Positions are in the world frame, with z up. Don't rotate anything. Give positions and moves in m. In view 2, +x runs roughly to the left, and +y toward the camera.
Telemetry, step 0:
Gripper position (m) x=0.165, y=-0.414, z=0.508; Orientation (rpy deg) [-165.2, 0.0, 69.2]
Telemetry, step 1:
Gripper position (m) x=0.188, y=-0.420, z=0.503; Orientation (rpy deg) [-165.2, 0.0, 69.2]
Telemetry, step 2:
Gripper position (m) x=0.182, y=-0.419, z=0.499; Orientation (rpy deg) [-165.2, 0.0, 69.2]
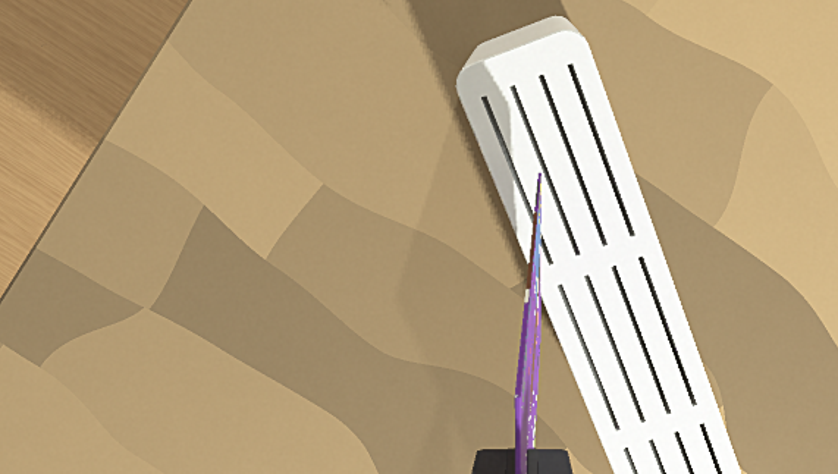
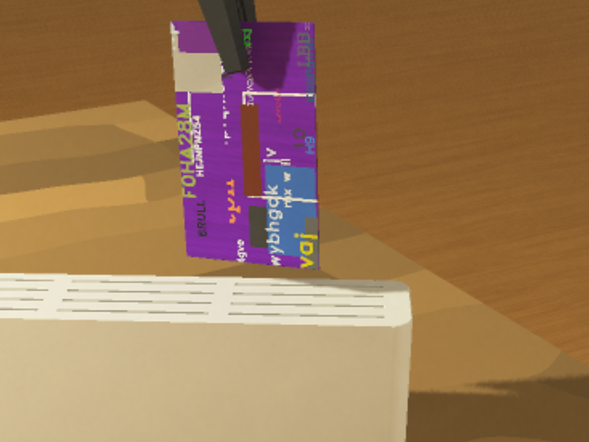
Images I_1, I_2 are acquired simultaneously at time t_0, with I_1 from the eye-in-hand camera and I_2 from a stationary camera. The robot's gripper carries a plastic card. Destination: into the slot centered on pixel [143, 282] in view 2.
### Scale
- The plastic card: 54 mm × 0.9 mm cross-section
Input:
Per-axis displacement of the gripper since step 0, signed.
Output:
x=0.017, y=-0.005, z=-0.009
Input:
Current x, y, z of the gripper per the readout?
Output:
x=0.182, y=-0.419, z=0.499
